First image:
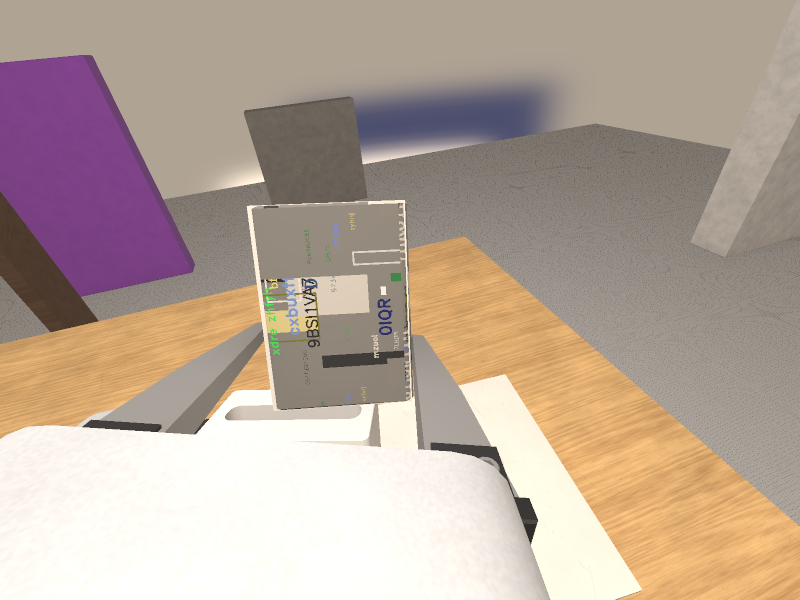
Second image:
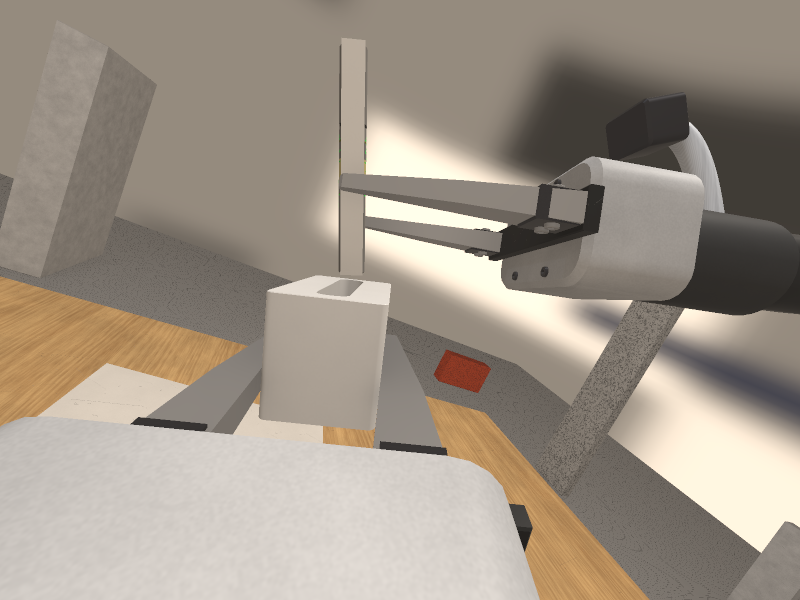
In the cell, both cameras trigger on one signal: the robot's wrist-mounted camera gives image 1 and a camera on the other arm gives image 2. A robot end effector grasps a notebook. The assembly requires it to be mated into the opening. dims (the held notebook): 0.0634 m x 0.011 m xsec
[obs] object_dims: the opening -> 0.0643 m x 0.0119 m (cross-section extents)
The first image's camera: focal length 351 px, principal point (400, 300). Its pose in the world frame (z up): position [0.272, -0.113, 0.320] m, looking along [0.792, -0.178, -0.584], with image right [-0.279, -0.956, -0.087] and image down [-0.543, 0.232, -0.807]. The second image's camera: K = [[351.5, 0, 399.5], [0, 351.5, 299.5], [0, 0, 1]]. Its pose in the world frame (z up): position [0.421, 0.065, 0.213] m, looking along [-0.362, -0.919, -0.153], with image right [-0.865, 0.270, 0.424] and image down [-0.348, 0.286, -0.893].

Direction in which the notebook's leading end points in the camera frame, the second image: [-0.03, 0.99, 0.14]
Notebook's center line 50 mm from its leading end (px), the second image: (353, 166)

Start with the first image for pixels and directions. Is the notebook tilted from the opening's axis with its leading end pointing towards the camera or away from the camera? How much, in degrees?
Towards, 5°
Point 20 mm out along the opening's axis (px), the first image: (287, 374)
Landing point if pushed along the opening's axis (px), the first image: (346, 410)
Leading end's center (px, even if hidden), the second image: (352, 270)

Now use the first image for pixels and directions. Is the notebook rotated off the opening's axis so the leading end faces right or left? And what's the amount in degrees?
Left, 1°
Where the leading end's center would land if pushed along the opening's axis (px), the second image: (351, 281)
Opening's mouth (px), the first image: (293, 411)
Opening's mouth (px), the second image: (344, 286)

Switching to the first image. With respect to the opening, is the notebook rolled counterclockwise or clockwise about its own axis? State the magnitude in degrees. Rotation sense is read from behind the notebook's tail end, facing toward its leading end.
Counterclockwise, 6°

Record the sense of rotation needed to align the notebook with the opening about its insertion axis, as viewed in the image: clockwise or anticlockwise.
clockwise
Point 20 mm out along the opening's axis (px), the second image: (348, 239)
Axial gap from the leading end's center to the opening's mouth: 5.3 mm

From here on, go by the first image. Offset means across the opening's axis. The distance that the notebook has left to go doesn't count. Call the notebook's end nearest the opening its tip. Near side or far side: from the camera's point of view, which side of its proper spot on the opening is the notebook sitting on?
Near side

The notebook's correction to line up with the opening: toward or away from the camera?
Away
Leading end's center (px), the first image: (345, 401)

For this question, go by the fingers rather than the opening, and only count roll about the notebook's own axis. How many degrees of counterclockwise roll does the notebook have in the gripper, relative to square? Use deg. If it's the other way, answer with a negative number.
3

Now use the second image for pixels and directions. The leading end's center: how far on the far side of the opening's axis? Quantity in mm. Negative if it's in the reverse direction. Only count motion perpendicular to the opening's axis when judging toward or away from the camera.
25.1

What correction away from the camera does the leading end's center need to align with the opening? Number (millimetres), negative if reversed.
-25.1
